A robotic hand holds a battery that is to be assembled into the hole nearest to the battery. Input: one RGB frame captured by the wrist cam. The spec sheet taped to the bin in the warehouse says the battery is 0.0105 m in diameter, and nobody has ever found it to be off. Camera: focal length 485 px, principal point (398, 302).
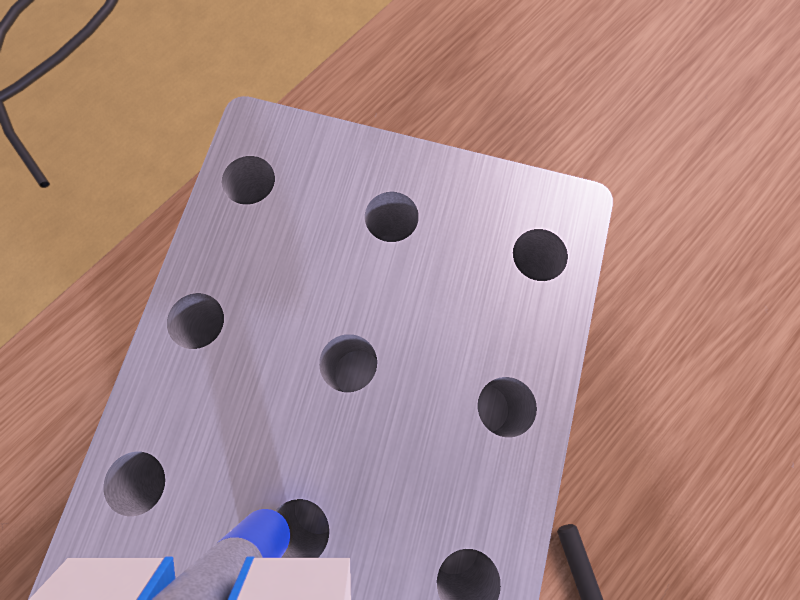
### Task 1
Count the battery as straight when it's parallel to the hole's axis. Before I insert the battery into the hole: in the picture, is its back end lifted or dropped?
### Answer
Dropped
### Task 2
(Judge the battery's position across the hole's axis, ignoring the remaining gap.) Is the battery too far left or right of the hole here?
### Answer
left
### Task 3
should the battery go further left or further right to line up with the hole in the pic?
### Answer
further right
